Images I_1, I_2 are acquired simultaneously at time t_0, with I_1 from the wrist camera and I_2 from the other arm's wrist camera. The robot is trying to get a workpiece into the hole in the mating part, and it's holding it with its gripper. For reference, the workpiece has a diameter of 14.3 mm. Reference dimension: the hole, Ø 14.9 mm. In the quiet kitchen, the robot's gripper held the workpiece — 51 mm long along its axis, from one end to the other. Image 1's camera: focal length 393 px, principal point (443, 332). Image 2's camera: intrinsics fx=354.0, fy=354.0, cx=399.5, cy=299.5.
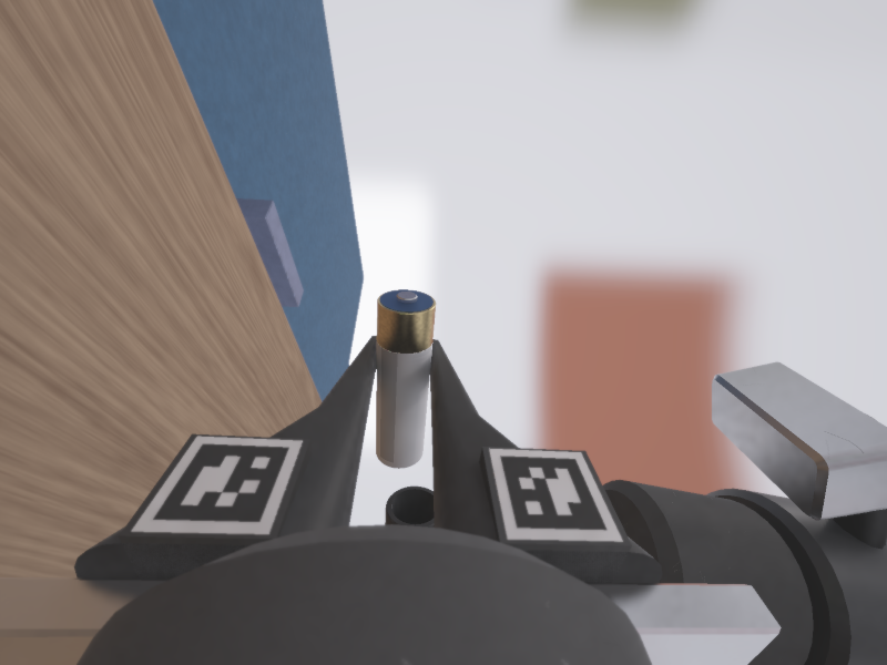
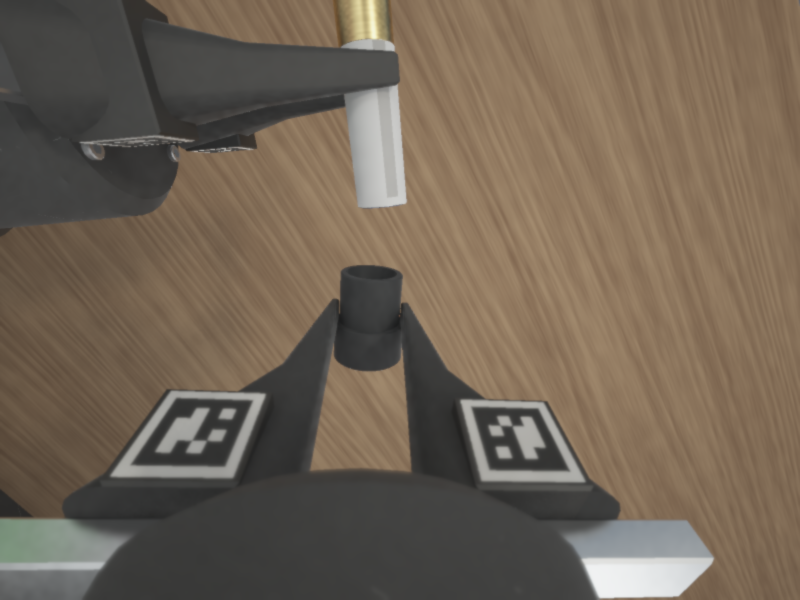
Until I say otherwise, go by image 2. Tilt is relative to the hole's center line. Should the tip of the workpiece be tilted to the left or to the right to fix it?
The tip should be tilted to the left.
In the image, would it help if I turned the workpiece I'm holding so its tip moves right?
No
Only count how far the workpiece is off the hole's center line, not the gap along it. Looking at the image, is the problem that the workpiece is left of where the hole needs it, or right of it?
It's right of it.
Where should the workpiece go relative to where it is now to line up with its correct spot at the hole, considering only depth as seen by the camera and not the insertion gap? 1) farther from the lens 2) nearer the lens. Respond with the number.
2
